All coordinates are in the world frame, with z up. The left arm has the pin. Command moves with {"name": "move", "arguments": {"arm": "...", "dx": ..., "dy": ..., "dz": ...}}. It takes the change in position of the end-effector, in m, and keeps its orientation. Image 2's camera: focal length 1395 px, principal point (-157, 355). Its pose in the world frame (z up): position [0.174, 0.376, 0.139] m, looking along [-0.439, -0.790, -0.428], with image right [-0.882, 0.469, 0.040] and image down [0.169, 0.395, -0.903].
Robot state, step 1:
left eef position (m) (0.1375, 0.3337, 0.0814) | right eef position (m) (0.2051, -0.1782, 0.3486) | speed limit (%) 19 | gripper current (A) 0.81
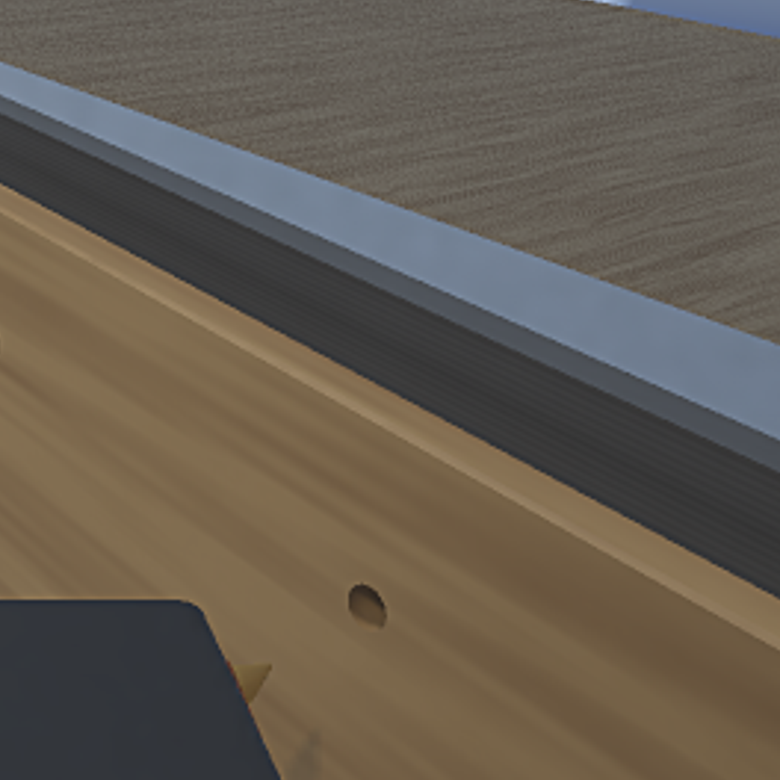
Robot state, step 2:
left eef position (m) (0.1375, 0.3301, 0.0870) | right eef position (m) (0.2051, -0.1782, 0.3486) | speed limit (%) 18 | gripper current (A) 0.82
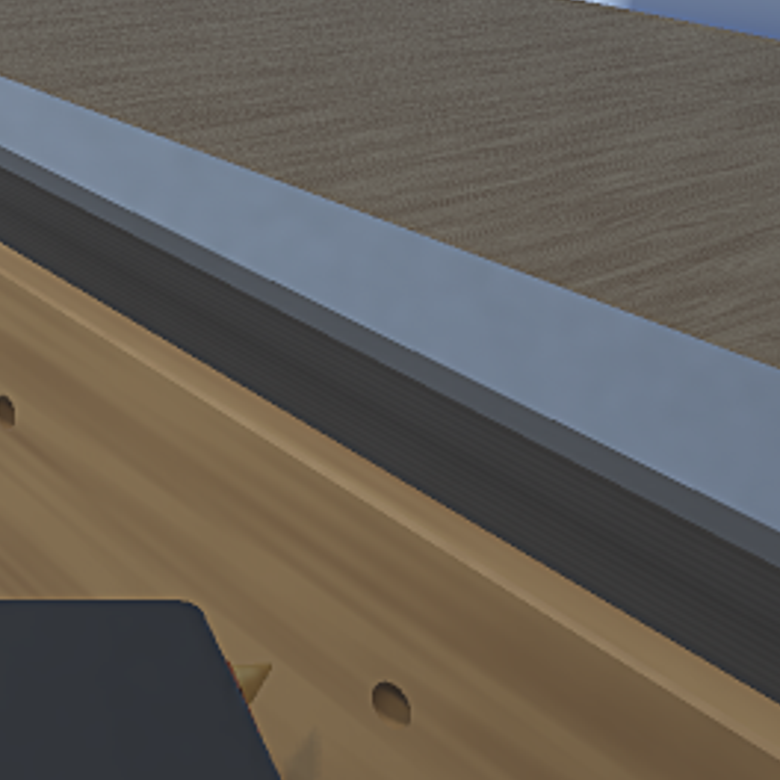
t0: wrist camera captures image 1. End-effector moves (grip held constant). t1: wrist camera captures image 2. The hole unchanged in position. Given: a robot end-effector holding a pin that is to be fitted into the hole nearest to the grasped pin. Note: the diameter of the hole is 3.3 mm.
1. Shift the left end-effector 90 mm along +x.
{"name": "move", "arguments": {"arm": "left", "dx": 0.0900, "dy": 0.0000, "dz": 0.0000}}
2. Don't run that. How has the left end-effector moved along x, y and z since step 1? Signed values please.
(0.0000, -0.0036, 0.0056)
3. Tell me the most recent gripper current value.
0.82 A
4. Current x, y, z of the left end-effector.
(0.1375, 0.3301, 0.0870)
